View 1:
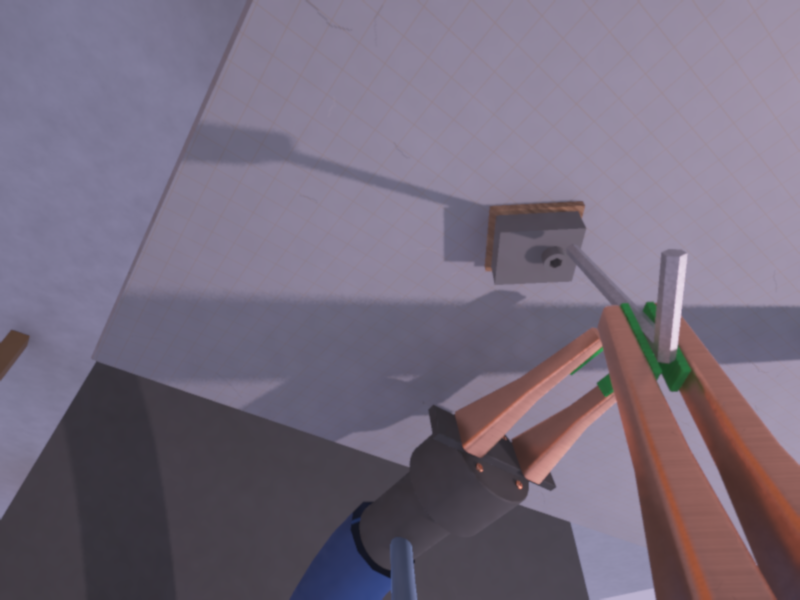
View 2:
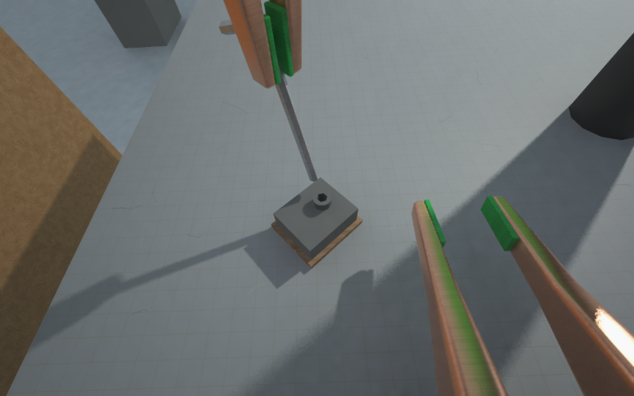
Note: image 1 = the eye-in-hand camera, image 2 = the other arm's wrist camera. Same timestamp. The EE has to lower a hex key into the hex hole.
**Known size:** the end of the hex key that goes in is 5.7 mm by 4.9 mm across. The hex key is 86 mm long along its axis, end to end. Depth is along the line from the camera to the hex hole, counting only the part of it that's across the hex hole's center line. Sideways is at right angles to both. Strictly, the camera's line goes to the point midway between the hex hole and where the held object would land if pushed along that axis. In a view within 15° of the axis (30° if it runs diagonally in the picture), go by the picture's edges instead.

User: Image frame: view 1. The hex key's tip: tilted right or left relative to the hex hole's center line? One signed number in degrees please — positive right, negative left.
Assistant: -8.1
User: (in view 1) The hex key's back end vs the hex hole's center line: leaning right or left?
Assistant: Right
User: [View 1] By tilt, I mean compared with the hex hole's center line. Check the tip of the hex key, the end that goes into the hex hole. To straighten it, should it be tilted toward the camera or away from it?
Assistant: Toward the camera
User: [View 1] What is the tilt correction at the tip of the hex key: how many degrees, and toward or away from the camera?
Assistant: 17.3° toward the camera
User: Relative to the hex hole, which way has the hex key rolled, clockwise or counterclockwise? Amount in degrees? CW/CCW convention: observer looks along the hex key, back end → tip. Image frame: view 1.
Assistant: 6.5 degrees counterclockwise
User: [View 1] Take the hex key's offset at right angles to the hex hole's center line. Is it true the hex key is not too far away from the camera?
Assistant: Yes
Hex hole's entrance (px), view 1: x=555, y=263
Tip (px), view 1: x=571, y=249
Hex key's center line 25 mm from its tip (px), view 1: x=591, y=270
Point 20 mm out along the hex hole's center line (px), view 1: x=566, y=292
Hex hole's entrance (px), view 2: x=322, y=197
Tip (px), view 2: x=314, y=179
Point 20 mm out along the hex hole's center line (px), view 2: x=321, y=176
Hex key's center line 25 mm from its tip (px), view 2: x=302, y=144
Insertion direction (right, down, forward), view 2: [0.04, 0.55, 0.84]
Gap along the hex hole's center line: 3.7 mm
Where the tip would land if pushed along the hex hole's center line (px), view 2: x=314, y=182
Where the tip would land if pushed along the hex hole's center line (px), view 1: x=569, y=244
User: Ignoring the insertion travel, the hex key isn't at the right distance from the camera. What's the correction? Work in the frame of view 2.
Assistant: Bring it closer to the camera.
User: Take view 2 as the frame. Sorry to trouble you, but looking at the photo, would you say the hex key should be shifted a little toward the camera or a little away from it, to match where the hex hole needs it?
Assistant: toward
